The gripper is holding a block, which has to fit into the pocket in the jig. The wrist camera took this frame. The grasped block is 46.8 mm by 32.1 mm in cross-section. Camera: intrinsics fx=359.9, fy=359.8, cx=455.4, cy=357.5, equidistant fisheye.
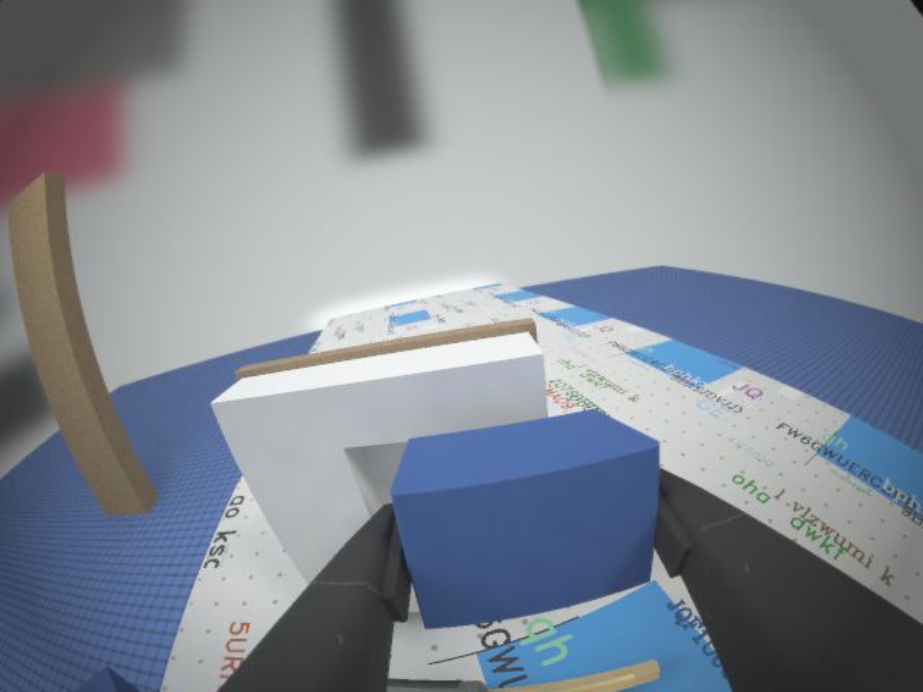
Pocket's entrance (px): [444, 490]
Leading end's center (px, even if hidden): [511, 483]
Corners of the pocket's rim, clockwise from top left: [343, 448], [528, 424], [534, 521], [379, 537]
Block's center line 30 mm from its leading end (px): [538, 546]
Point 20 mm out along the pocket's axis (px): [442, 539]
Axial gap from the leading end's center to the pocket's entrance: 12.4 mm
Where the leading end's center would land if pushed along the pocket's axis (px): [505, 456]
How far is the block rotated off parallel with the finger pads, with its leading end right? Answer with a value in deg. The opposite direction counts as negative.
-3.6
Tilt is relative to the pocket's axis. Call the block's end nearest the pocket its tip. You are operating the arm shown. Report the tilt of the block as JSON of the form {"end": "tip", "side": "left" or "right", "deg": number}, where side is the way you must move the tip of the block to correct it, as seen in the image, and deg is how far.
{"end": "tip", "side": "right", "deg": 2.8}
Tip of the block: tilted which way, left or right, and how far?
2.8° to the left
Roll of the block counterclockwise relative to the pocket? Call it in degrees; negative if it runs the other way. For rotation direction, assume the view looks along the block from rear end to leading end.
-1.4
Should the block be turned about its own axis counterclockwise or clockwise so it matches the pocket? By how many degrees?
Counterclockwise, 1.4°
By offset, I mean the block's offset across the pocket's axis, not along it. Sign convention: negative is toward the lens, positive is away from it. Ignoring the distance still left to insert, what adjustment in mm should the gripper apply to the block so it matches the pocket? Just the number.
11.1
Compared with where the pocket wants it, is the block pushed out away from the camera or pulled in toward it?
Pulled in
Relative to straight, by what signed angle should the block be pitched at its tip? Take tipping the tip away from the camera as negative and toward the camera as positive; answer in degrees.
+15.6°
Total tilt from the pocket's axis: 15.8°
